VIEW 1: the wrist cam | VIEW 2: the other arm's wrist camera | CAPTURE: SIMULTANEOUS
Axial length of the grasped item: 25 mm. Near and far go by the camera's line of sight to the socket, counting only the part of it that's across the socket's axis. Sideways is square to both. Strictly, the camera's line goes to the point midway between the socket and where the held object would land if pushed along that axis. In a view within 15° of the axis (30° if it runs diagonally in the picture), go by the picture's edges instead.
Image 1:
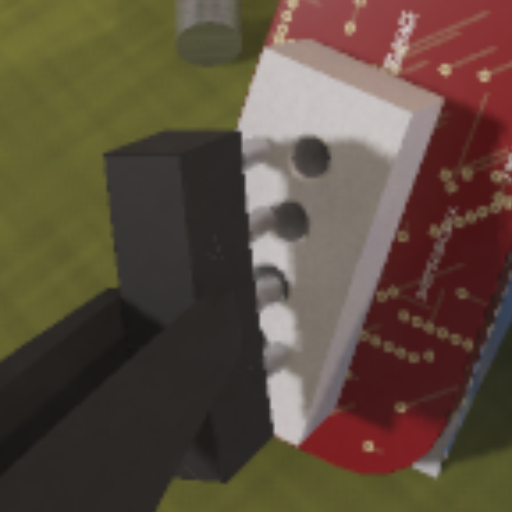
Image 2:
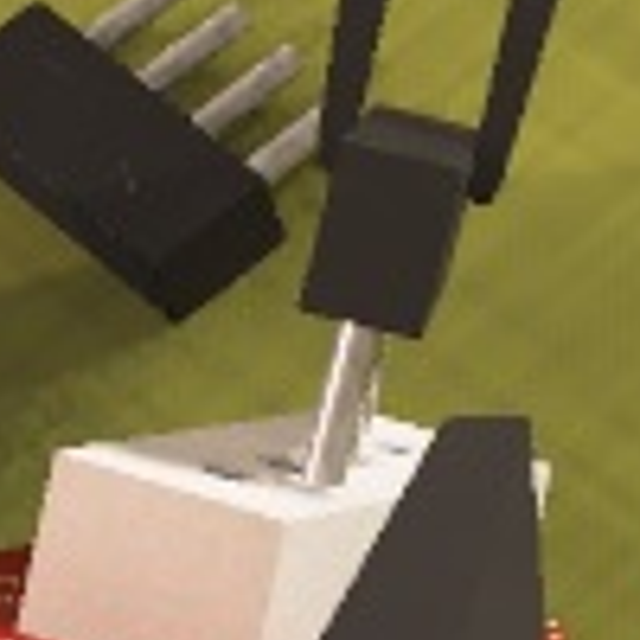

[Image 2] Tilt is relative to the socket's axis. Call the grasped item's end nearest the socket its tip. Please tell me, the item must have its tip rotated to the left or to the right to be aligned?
To the right.
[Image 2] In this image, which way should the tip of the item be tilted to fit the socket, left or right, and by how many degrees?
Right, 2 degrees
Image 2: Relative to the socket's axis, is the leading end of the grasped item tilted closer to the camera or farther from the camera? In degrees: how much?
closer, 2°
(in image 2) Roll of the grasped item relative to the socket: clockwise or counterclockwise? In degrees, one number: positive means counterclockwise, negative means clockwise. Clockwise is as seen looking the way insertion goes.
24
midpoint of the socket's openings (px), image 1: [277, 254]
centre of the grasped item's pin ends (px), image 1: [267, 254]
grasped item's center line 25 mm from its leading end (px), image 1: [162, 322]
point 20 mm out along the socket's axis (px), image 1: [202, 301]
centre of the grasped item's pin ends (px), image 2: [334, 455]
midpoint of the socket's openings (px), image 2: [317, 459]
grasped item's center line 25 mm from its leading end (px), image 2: [416, 136]
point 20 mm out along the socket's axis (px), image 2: [375, 203]
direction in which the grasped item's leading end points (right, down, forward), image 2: [-0.26, 0.97, 0.02]
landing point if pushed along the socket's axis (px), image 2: [332, 462]
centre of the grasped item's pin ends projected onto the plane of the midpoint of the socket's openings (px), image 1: [268, 252]
